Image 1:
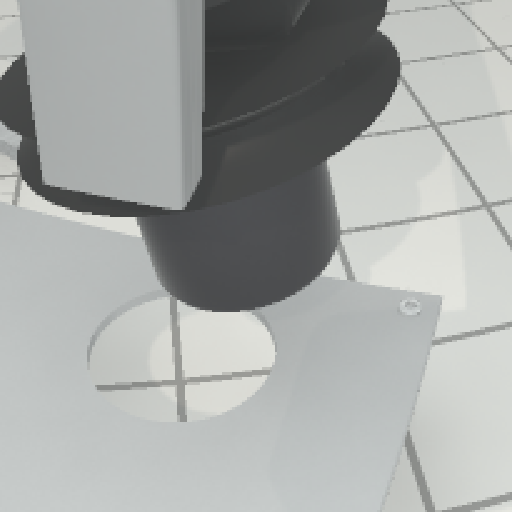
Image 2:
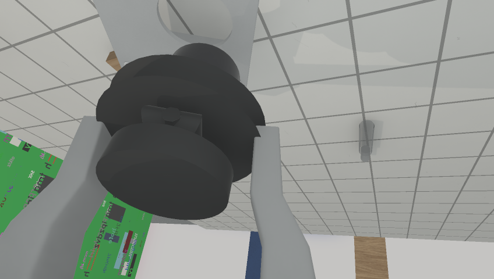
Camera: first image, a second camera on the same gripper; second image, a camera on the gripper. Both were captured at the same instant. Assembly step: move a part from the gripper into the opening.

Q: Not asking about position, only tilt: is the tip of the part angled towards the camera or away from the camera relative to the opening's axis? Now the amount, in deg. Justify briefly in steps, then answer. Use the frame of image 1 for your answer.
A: If it were straight, the part would be seen about 49° from end-on
It's seen about 53° from end-on
Its tail end leans 53 - 49 = 4° away from the camera, so its tip points towards the camera
Answer: 4° towards
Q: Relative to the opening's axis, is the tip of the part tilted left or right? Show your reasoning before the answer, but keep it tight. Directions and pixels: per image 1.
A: Tip at (248, 250)
20 mm back along its center line: (219, 150)
If it were straight, that would be at (245, 150)
The difference has a component of 24.8 px left
At about 6.61 px/mm, that's 24.8 / 6.61 = 3.8 mm
Its tail end leans asin(3.8 / 20) = 11° that way, so its tip points right
Answer: right
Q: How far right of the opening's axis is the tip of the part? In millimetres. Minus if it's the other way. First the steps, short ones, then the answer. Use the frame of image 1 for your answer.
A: Tip at (248, 250), opening at (180, 349)
Gap along the axis ≈ 19.6 mm
Pushed straight in, it lands at (250, 331)
Its miss has a component of 70.5 px right
Scale that way ≈ 5.67 px/mm
Offset = 70.5 / 5.67 = 12.4 mm
Answer: 12.4
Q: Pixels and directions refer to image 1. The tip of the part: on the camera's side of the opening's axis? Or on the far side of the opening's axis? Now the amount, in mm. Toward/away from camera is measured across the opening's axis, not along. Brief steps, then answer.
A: Image 1: tip at (248, 250), opening at (180, 349)
Image 2: tip at (205, 72), opening at (195, 20)
Let g be the gap along the axis, d the offset away from image 1's camera, and s the offset to the right in image 1
s ≈ 12.4 mm
In image 1 it looks 14.9 mm out along the axis: 0.67 g + 0.74 d - 0.05 s = 14.9
In image 2 it looks 18.5 mm out along the axis: 0.68 g - 0.49 d + 0.55 s = 18.5
Solving: g = 19.5 mm, d = 3.3 mm
Answer: 3.3 mm to the far side
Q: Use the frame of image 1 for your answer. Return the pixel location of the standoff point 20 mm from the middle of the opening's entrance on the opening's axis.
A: (172, 267)
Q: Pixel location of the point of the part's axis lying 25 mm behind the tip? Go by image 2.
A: (191, 113)
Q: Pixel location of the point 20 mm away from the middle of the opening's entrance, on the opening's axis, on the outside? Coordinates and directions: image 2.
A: (184, 54)
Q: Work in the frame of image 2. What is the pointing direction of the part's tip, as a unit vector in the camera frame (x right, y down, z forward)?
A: [0.13, -0.76, 0.64]
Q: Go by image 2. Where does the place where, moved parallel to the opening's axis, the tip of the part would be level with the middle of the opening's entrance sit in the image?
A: (213, 40)
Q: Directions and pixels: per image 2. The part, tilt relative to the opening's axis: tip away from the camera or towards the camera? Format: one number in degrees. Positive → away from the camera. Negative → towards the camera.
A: 11
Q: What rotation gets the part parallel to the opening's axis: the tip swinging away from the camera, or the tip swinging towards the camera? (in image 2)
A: towards
